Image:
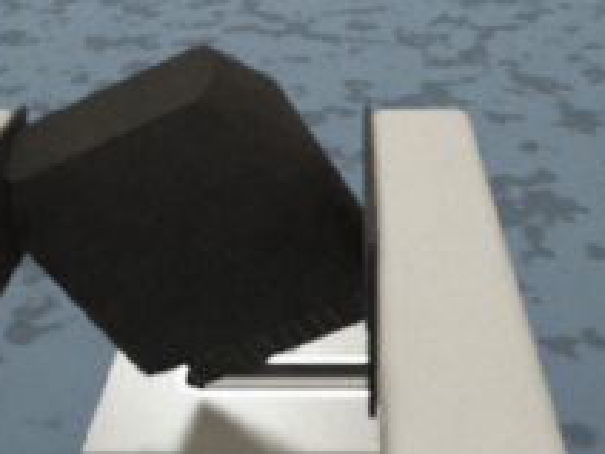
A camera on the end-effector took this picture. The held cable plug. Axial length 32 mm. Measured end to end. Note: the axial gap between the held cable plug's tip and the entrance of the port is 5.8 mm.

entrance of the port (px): (286, 376)
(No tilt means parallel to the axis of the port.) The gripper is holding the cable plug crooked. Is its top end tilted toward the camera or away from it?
toward
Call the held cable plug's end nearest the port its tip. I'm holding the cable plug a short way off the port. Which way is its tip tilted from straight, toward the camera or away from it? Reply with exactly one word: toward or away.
away
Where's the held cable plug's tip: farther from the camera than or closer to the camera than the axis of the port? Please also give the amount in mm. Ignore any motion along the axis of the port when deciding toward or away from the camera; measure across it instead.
closer, 1.9 mm
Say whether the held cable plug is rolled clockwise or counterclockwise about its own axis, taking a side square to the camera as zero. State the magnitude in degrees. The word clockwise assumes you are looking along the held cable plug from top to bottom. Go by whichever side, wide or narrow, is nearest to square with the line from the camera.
clockwise, 29°
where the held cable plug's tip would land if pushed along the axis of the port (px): (289, 388)
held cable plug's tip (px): (288, 334)
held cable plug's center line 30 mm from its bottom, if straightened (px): (285, 37)
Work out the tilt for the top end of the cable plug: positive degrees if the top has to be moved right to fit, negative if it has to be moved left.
+28°
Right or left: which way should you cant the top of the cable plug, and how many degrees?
Right, 28 degrees
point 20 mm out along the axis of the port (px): (284, 188)
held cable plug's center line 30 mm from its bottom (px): (120, 126)
